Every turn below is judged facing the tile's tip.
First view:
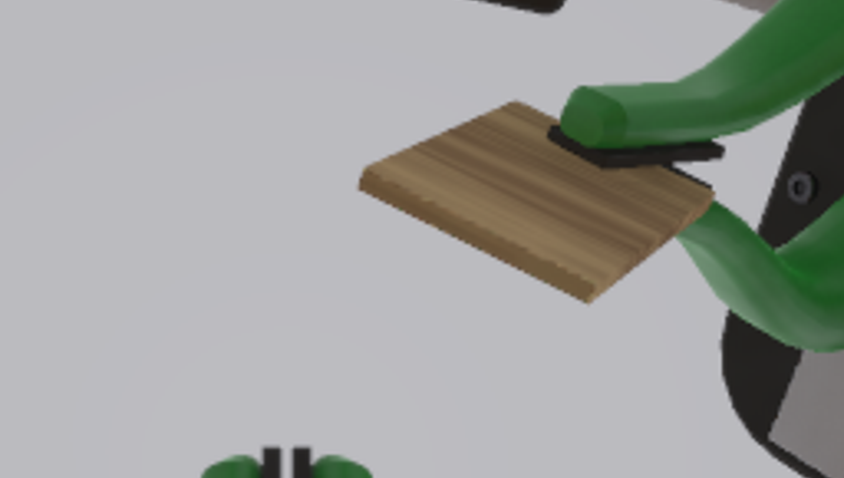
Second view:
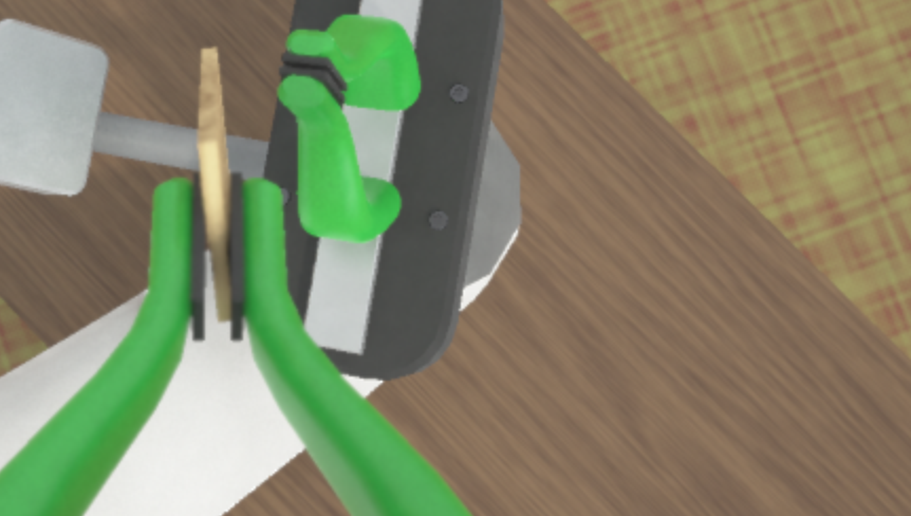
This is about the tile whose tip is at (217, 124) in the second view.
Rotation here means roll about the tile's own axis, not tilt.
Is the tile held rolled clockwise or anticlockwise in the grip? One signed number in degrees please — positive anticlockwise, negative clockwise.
-5
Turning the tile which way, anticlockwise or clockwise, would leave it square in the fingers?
anticlockwise
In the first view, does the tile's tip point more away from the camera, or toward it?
toward
